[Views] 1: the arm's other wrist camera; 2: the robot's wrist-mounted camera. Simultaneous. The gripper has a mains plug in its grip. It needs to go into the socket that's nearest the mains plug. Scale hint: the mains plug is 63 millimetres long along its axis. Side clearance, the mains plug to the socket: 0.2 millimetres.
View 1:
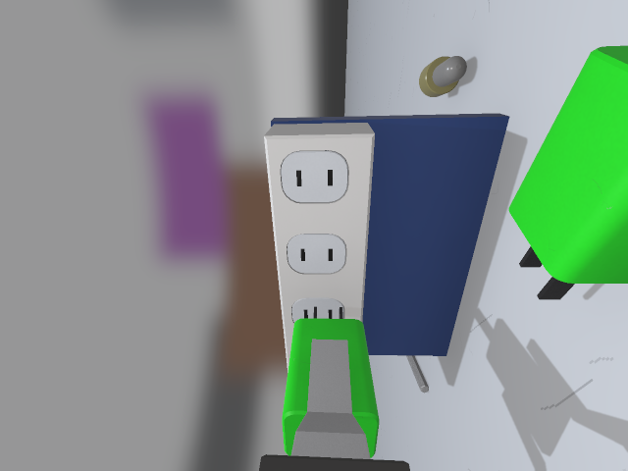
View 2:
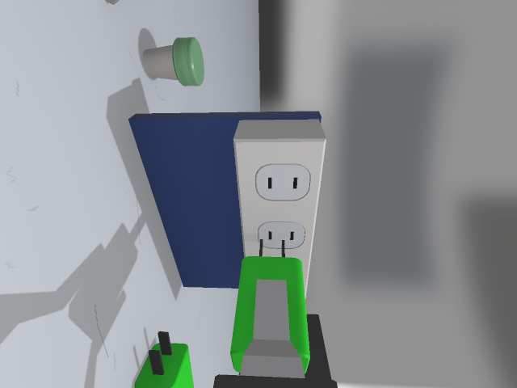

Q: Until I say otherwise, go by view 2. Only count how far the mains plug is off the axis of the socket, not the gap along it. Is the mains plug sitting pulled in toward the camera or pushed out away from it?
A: Pushed out away from the camera, 3.9 mm.

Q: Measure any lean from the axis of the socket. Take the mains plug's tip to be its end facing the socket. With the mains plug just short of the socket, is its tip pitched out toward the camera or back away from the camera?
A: Out toward the camera

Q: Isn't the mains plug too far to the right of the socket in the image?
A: No

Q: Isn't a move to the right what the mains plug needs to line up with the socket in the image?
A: Yes

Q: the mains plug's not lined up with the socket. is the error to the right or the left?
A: to the left
